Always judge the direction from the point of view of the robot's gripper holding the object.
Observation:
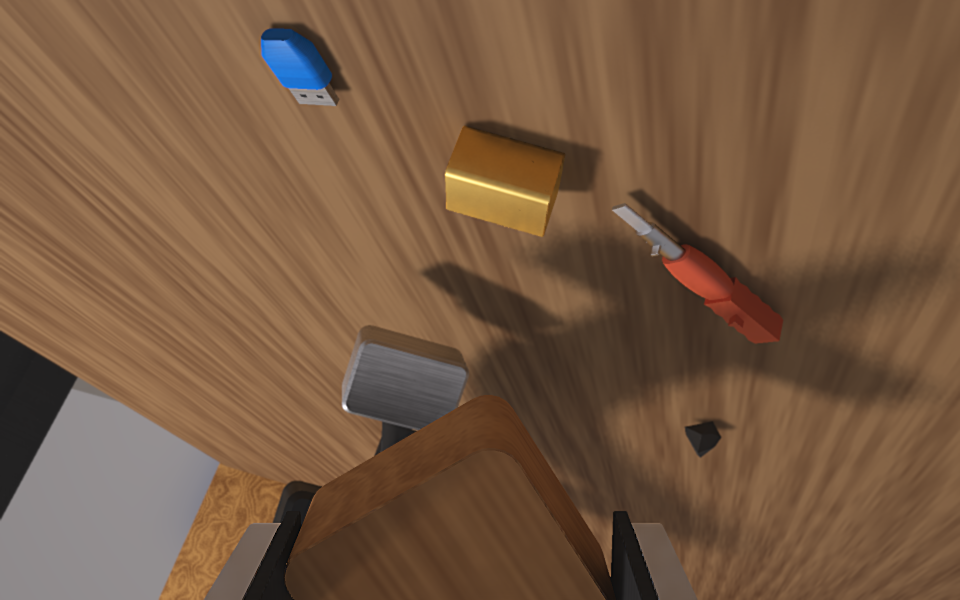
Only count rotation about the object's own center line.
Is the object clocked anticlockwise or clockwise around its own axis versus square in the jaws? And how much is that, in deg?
anticlockwise, 31 deg
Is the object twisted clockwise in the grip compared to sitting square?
no
